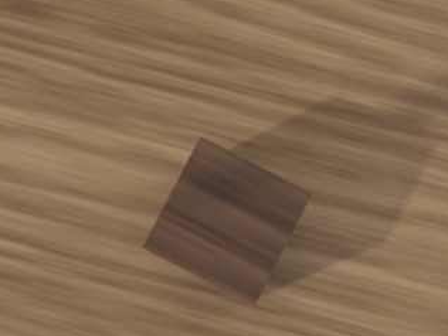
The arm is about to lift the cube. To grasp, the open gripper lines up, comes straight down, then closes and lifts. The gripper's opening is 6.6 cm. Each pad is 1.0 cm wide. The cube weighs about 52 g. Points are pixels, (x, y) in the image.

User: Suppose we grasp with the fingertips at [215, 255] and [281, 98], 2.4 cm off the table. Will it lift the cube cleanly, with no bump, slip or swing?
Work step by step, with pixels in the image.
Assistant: Way in: a finger hits the cube at [225, 260].
Answer: No.
